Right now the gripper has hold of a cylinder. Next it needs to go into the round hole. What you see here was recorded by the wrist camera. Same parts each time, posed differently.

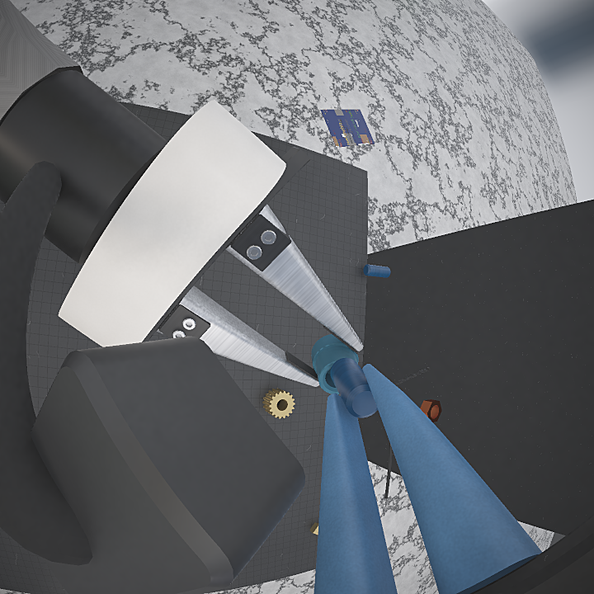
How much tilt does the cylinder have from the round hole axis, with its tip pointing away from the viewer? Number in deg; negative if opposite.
+15
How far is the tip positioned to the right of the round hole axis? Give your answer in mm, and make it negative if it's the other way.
+2.9
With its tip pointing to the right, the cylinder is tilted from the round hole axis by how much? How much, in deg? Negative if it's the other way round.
-6
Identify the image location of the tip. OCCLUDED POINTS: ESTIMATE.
[343, 370]

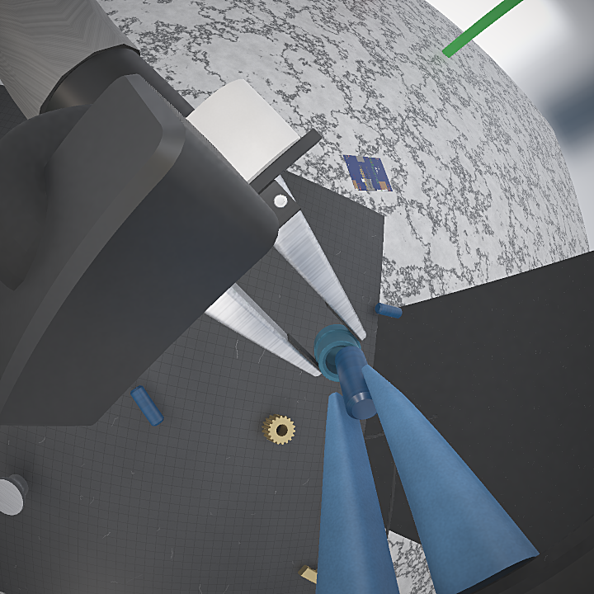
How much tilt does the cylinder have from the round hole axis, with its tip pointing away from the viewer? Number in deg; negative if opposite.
-11
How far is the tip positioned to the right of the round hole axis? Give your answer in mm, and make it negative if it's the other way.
+4.5
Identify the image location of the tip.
[349, 356]

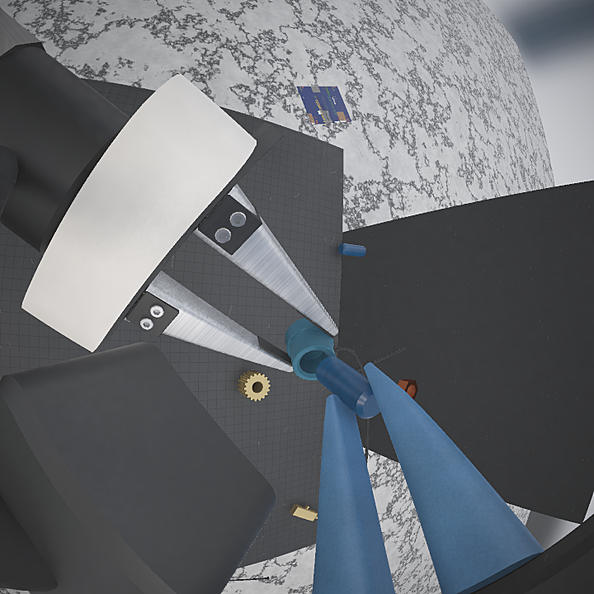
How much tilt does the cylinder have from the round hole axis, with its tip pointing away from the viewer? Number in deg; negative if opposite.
+10
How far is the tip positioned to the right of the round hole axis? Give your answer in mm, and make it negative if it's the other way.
+5.1
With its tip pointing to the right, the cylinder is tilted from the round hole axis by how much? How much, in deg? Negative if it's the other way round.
-19
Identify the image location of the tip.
[327, 369]

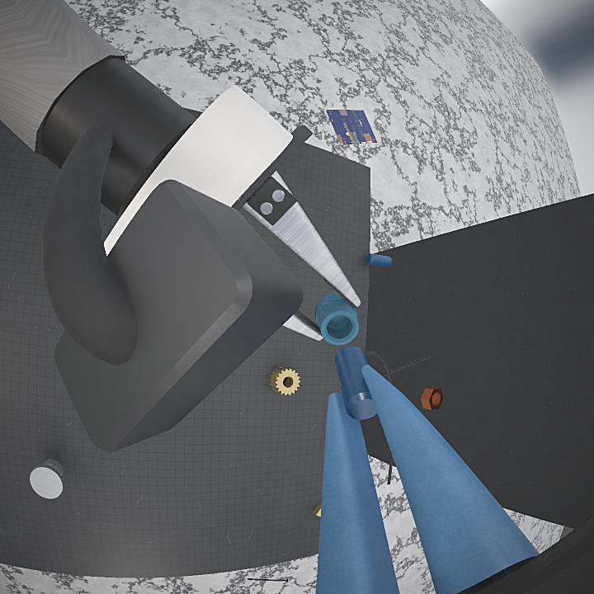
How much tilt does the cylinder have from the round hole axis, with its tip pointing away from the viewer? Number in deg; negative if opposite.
0
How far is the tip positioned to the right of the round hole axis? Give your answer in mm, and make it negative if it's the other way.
0.0
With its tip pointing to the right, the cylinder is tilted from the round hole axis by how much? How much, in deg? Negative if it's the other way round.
0
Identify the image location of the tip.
[349, 356]

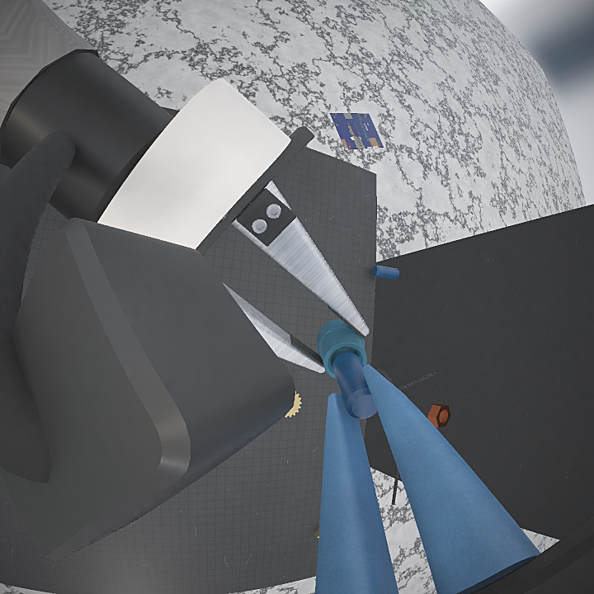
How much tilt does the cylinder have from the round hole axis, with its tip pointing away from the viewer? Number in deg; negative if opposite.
+6
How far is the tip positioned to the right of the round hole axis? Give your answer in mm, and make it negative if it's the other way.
0.0
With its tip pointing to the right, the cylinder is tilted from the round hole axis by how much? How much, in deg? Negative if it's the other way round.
-4
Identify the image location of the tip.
[346, 364]

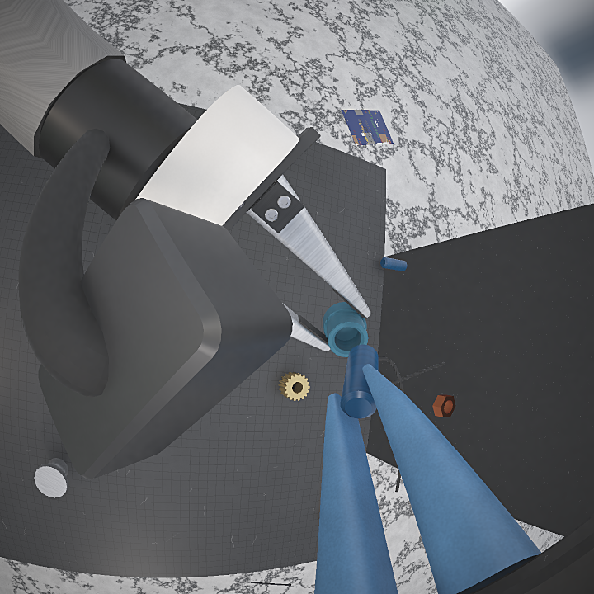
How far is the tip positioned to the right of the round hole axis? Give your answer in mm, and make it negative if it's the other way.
+5.5
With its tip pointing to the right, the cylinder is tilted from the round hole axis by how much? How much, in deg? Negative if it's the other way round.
+11
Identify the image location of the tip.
[363, 355]

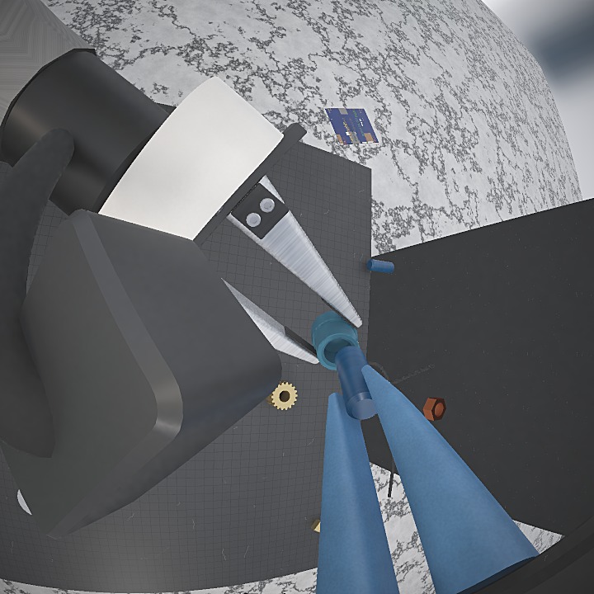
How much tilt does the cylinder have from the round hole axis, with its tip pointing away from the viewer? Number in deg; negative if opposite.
0
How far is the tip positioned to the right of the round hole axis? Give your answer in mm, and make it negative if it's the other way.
+4.3
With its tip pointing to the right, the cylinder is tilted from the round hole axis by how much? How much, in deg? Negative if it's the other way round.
0
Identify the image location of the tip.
[349, 356]

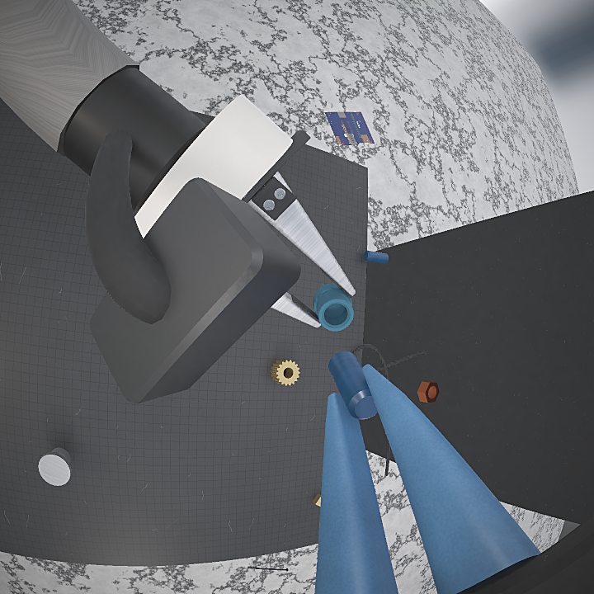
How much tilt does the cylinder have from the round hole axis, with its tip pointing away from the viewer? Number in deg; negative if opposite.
+4
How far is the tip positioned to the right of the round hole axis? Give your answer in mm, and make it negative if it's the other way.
-4.2
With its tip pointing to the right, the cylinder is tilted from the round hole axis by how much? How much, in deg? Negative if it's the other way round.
-8
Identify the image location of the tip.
[341, 363]
